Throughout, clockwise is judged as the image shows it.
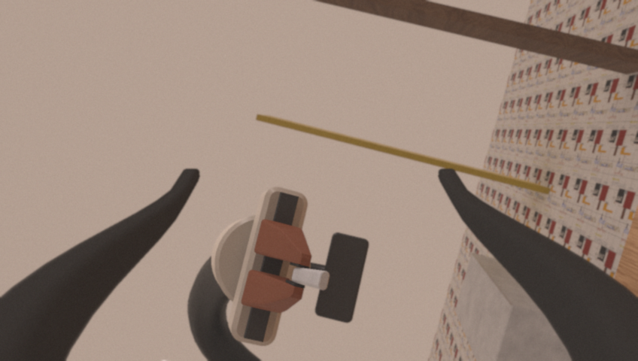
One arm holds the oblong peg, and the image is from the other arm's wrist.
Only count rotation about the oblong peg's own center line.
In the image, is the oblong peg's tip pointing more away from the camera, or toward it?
Toward
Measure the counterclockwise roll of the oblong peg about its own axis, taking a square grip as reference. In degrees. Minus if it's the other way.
0
